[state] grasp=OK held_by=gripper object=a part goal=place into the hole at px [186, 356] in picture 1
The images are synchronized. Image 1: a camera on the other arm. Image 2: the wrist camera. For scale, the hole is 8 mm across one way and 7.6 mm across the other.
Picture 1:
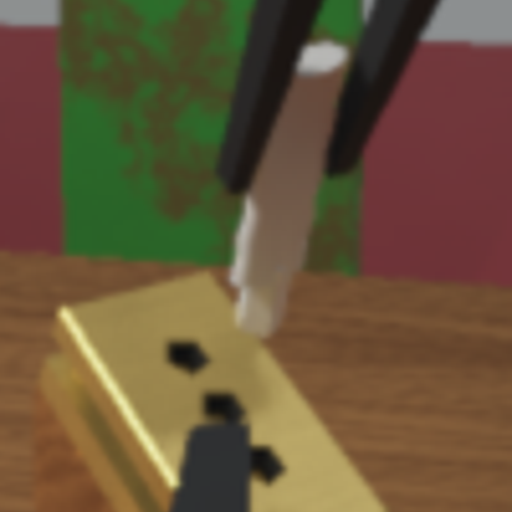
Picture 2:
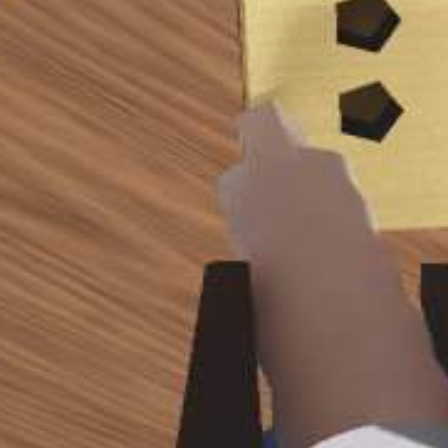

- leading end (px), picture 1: [257, 322]
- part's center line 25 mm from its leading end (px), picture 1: [280, 206]
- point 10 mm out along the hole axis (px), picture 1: [202, 312]
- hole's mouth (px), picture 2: [368, 112]
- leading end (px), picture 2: [265, 127]
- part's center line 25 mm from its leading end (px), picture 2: [307, 245]
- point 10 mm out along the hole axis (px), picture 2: [380, 146]
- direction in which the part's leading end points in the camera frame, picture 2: [-0.05, -0.29, 0.95]
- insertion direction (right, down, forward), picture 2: [0.06, -0.23, 0.97]
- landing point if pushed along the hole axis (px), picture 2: [263, 112]
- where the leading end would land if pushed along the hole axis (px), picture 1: [250, 341]
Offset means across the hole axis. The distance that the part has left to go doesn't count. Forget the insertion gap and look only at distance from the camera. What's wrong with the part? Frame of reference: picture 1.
Too far from the camera.
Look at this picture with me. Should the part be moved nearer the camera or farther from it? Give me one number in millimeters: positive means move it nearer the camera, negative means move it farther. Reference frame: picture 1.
+8.7 mm
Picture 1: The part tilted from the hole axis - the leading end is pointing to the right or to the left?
right
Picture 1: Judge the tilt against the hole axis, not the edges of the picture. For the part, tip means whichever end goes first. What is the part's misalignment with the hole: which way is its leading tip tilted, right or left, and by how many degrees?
Right, 7 degrees
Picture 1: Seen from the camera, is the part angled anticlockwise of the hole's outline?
Yes
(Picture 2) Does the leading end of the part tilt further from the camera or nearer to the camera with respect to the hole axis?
nearer
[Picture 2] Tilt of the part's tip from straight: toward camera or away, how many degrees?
Toward, 5°
